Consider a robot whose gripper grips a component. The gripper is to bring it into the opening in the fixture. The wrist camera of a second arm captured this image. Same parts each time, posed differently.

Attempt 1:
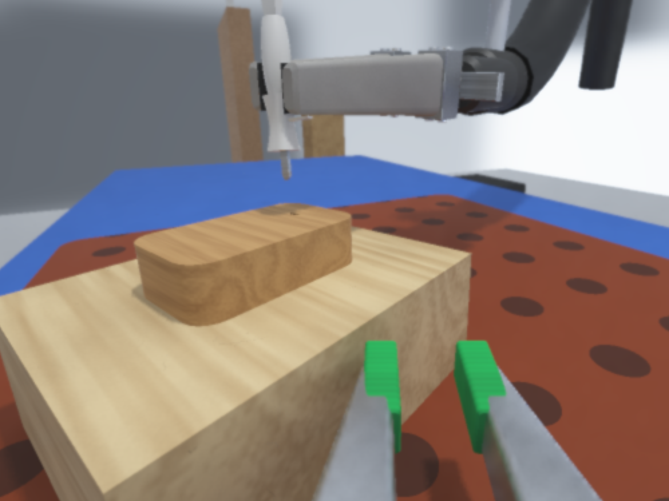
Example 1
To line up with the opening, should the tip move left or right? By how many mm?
2.1 mm right
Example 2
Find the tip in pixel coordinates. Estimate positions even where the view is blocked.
[286, 180]
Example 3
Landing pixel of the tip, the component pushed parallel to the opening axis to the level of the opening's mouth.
[289, 215]

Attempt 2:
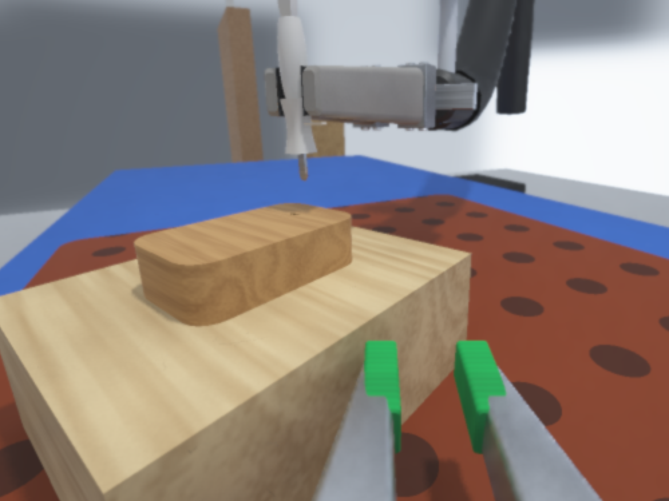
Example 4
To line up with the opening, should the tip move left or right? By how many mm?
4.5 mm left
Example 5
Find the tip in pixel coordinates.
[303, 180]
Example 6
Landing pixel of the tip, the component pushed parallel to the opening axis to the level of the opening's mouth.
[305, 211]

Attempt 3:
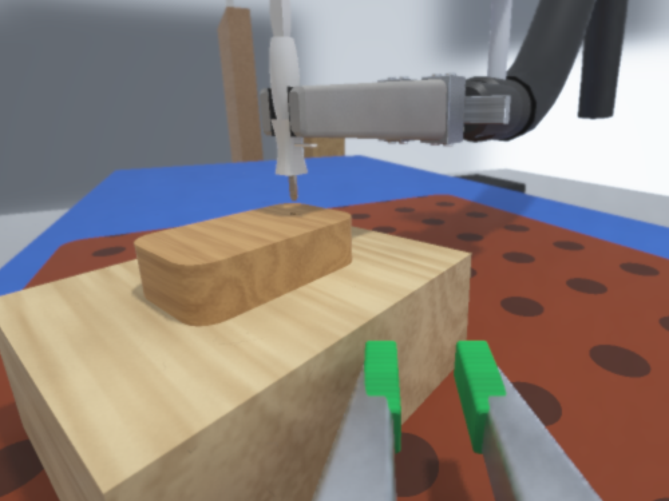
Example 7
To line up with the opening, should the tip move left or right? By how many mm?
0.0 mm
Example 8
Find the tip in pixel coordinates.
[293, 200]
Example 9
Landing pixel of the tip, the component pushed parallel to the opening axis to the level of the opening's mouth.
[294, 214]

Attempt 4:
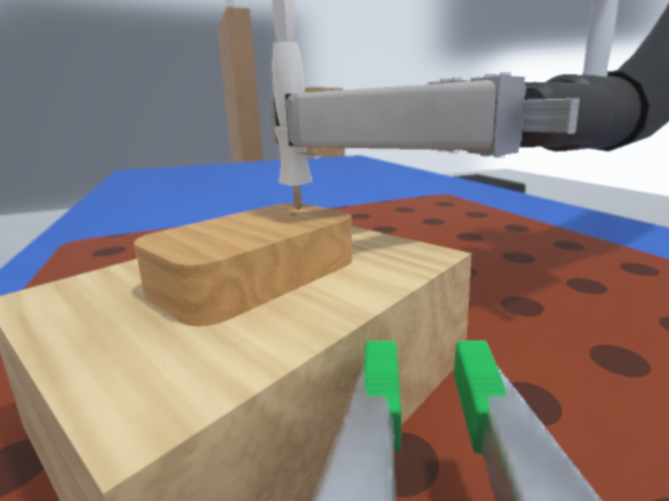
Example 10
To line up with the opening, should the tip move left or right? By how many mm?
1.3 mm left
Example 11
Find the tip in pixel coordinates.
[297, 209]
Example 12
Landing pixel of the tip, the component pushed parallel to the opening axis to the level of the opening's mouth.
[298, 216]

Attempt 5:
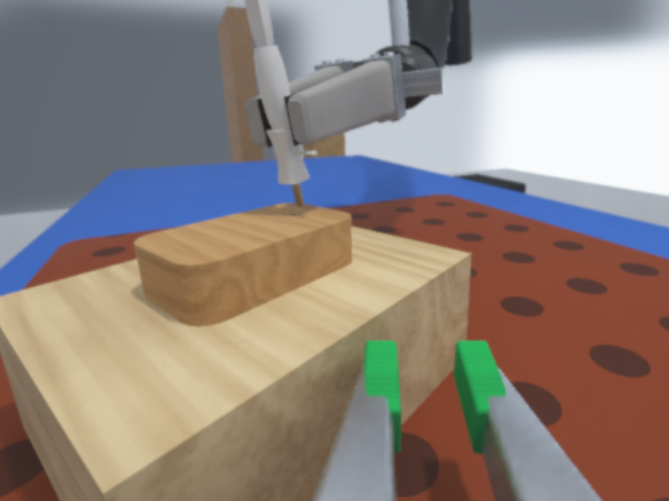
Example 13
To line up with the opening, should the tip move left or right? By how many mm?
2.3 mm left
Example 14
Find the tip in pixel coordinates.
[299, 205]
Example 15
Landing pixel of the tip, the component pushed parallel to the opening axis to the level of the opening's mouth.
[300, 212]

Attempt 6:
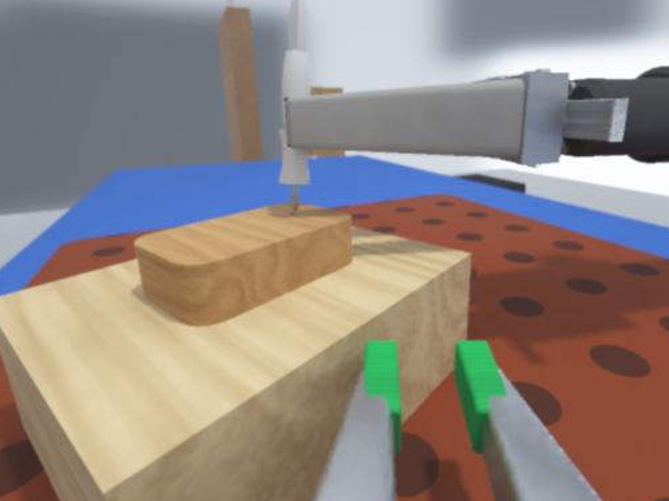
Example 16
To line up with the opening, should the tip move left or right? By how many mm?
0.1 mm right
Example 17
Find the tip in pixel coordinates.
[294, 210]
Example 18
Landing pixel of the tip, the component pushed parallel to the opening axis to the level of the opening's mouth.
[294, 214]

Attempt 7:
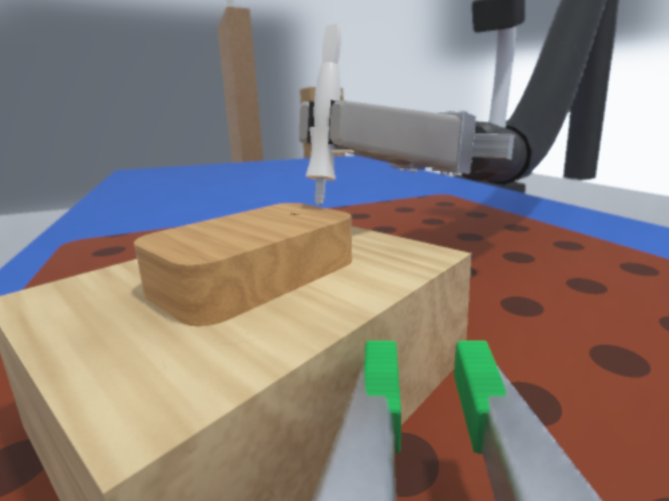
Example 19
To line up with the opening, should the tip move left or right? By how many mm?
9.7 mm left
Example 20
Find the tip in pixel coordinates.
[318, 204]
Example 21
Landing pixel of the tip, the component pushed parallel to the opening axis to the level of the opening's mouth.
[318, 209]

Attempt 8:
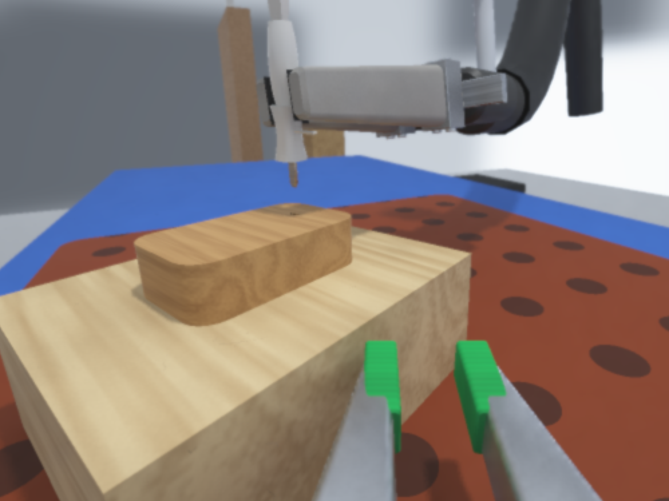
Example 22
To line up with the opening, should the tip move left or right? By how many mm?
0.4 mm left
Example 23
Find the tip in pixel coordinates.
[293, 187]
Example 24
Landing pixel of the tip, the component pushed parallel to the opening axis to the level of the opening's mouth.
[295, 212]
